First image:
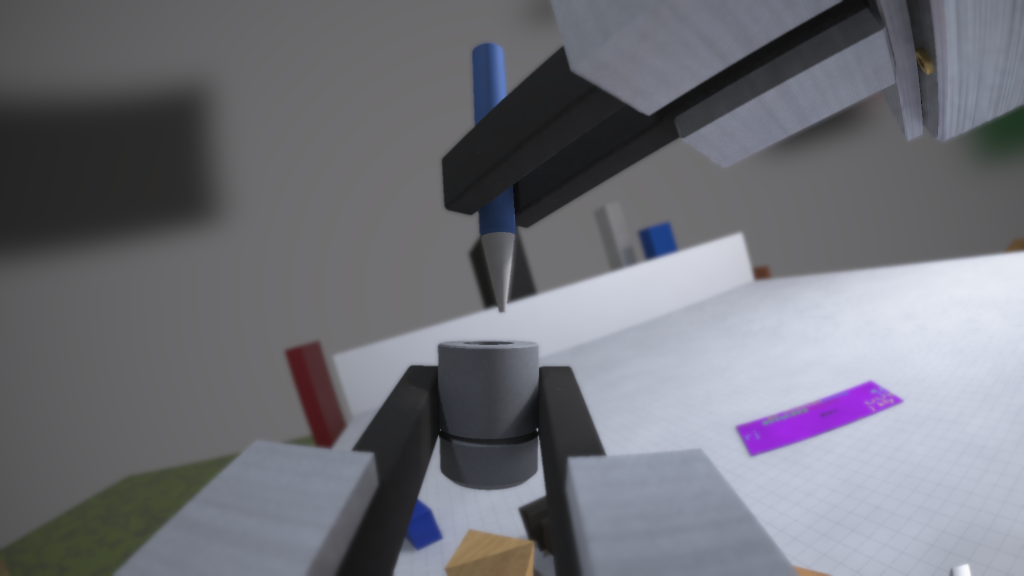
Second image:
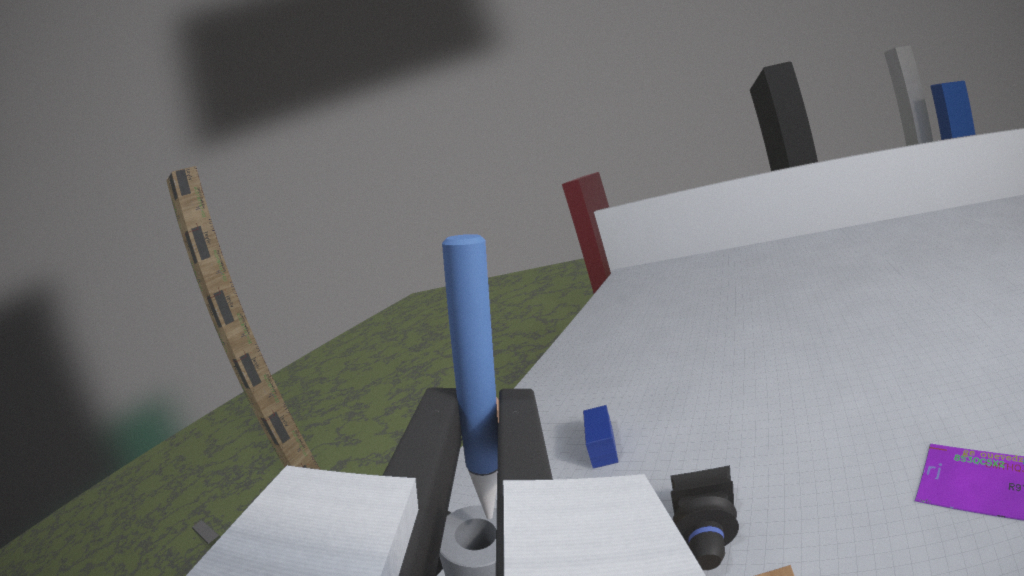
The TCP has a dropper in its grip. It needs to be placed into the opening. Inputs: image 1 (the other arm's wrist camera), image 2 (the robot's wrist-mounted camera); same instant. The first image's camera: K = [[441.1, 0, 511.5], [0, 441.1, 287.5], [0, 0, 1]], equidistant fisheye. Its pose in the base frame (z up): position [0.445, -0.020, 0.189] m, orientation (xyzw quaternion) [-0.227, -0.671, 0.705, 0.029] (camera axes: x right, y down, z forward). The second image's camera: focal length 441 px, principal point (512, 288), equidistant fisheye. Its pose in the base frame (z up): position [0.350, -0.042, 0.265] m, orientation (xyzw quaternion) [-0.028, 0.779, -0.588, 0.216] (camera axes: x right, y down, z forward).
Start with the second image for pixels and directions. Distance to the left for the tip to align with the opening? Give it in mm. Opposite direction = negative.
4.6
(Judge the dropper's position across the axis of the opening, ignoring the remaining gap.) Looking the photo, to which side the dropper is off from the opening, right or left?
Right
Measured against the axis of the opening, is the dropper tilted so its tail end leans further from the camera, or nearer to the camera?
further
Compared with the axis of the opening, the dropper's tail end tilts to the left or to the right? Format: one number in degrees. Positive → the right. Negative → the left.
1
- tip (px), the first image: (502, 312)
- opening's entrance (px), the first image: (488, 343)
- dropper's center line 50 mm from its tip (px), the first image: (491, 128)
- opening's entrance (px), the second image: (475, 533)
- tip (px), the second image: (489, 517)
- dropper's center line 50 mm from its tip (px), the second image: (473, 357)
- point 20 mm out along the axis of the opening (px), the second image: (468, 488)
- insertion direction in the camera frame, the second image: [0.05, 0.94, 0.35]
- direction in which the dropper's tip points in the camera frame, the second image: [0.05, 0.97, 0.25]
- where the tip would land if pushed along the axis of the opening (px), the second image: (491, 532)
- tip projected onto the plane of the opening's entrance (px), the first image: (502, 342)
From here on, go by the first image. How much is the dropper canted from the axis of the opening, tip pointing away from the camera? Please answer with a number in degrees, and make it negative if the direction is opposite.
-5
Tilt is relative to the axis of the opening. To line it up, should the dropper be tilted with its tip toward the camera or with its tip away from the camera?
Tilt it 5° with its tip away from the camera.
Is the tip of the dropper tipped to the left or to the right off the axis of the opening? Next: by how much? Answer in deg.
right, 4°
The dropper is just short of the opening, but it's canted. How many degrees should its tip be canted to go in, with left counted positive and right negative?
+4°
